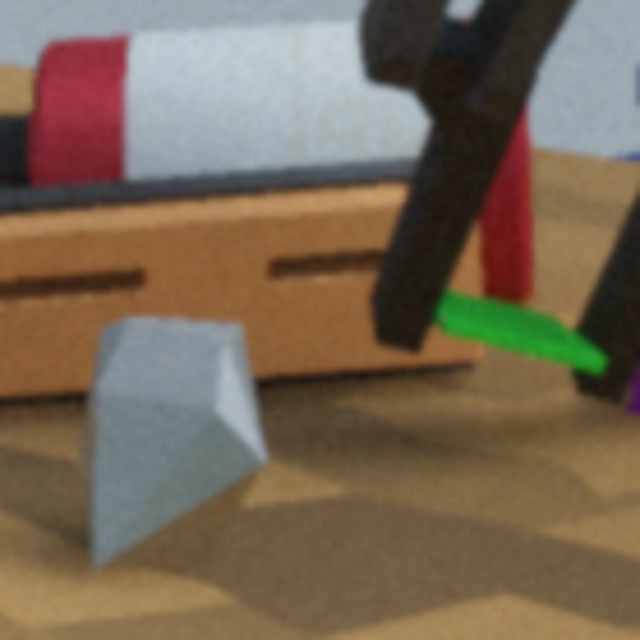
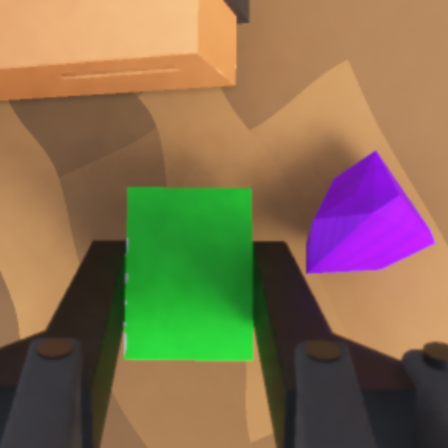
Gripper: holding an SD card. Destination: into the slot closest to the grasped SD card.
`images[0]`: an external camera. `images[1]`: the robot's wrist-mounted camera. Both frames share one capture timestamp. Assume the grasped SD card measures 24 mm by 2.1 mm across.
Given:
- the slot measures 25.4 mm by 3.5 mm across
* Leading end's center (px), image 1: (477, 303)
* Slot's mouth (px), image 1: (349, 264)
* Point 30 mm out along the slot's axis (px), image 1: (385, 298)
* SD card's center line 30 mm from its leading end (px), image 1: (521, 344)
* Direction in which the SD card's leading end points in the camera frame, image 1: [0.07, -0.23, 0.97]
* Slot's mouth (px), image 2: (115, 72)
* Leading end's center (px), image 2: (189, 187)
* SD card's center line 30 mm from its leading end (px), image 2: (188, 348)
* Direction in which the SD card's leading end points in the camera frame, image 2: [0.01, -0.99, 0.17]
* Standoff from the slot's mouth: 23 mm
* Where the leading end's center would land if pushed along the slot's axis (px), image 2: (191, 71)
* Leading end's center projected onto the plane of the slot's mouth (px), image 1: (446, 276)
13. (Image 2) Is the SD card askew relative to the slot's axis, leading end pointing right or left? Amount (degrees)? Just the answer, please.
0°
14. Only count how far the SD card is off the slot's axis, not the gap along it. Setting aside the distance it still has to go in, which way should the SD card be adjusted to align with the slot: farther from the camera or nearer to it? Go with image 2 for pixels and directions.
Farther
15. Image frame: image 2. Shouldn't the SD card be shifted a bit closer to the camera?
No
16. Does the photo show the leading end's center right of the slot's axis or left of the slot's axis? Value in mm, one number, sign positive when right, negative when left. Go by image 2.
15
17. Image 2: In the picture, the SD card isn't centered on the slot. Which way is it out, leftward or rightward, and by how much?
Rightward, 15 mm
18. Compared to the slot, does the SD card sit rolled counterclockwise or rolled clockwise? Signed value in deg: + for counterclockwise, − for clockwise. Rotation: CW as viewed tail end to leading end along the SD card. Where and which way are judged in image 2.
-19
